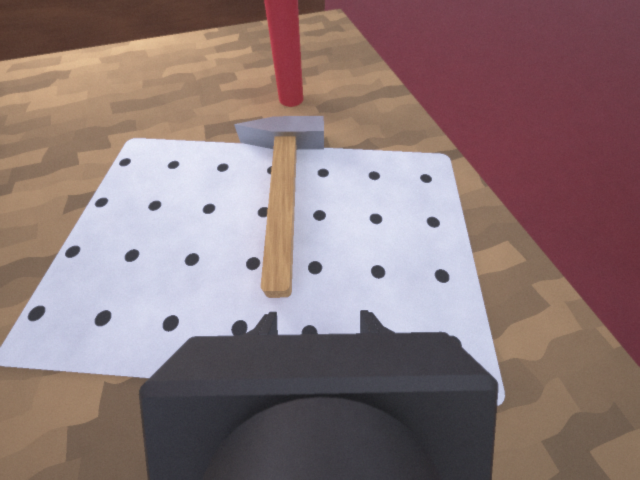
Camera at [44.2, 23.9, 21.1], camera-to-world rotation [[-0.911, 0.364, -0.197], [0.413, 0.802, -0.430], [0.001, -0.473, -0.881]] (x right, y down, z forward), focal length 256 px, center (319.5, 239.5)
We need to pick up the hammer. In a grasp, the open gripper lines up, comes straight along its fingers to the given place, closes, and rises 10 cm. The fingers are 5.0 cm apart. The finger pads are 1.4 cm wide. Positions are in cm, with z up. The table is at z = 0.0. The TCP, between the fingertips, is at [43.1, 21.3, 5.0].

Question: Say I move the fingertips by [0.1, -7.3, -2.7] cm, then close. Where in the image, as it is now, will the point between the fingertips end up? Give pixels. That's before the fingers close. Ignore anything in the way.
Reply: [281, 246]

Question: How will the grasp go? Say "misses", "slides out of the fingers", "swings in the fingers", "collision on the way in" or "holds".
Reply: slides out of the fingers
